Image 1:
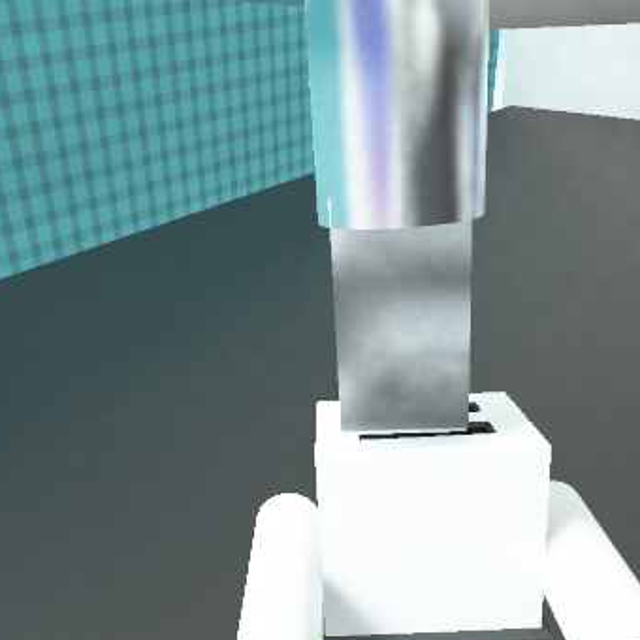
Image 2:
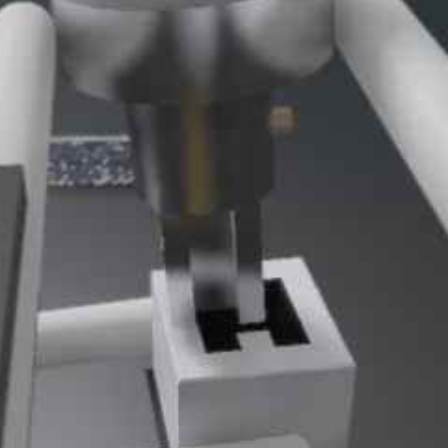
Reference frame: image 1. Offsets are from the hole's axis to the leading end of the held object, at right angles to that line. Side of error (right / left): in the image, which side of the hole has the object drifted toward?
Left
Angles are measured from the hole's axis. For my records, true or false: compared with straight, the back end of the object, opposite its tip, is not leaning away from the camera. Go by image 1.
True
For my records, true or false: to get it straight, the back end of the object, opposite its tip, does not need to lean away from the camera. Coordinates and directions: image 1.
False
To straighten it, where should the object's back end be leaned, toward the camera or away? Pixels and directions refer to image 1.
It should be leaned away from the camera.
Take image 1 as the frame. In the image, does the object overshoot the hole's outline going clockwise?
Yes.
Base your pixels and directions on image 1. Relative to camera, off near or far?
Near
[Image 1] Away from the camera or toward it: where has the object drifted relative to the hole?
Toward it
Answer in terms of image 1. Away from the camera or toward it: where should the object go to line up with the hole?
Away from it
